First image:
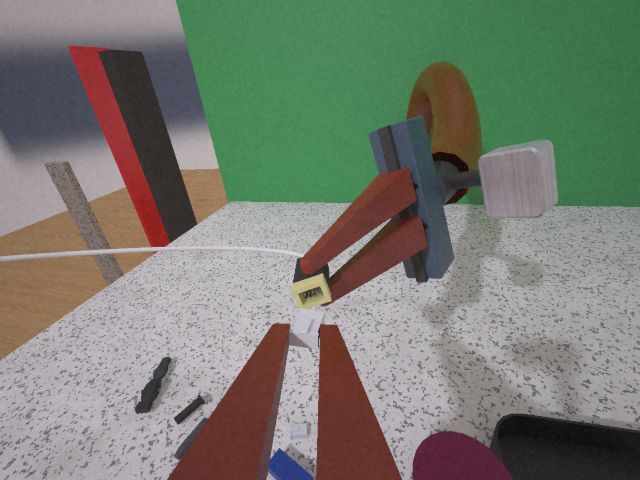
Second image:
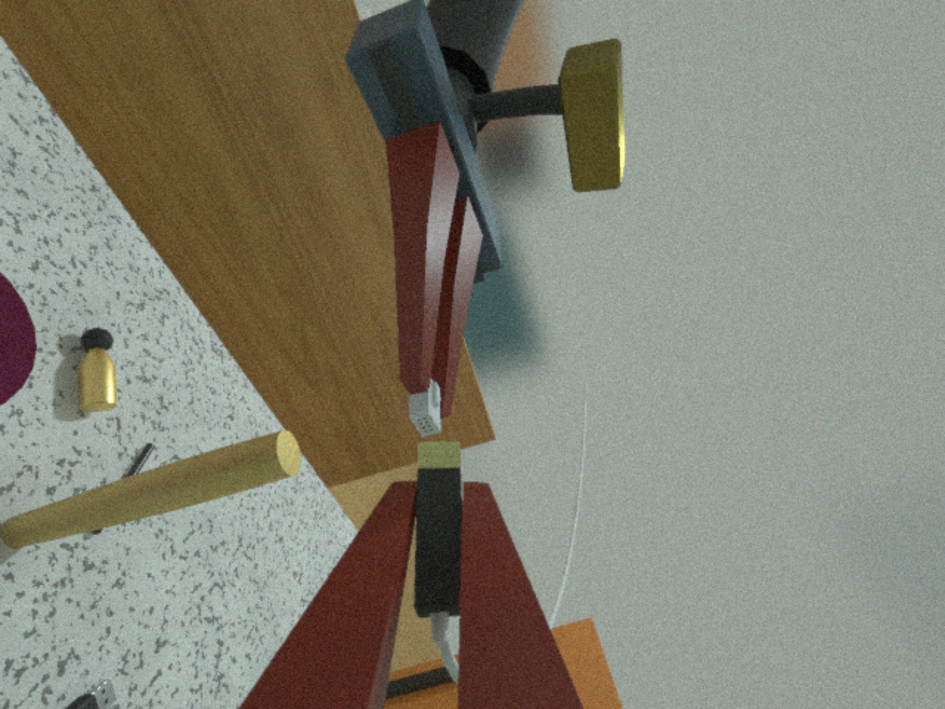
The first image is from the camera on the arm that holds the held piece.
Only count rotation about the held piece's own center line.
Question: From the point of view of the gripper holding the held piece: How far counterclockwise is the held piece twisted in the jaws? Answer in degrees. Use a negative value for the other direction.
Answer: 1
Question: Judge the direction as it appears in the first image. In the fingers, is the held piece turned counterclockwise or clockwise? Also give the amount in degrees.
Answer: counterclockwise, 1°
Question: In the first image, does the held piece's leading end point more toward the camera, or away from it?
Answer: away
